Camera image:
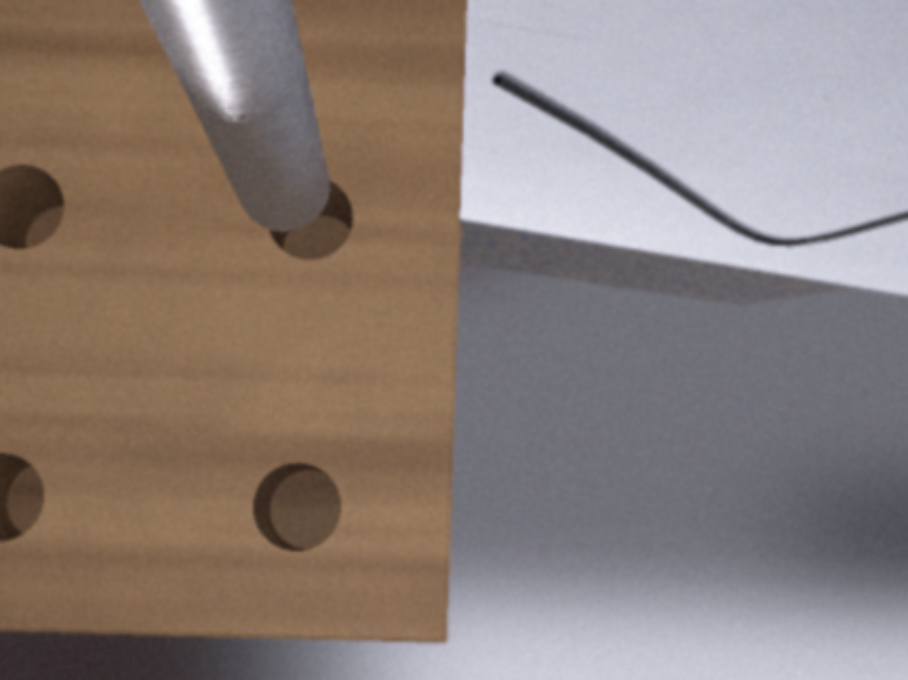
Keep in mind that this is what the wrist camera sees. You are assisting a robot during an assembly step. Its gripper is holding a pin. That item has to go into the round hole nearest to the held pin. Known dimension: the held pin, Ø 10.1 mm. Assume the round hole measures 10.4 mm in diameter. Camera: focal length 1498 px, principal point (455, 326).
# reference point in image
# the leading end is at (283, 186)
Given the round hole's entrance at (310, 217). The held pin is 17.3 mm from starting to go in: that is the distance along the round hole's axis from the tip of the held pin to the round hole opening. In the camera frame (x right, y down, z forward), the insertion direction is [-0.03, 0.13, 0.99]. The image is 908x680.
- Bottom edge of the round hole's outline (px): (309, 260)
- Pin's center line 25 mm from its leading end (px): (262, 124)
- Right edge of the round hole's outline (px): (353, 218)
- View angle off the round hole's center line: 12°
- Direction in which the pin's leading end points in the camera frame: [-0.03, 0.13, 0.99]
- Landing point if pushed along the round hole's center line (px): (295, 218)
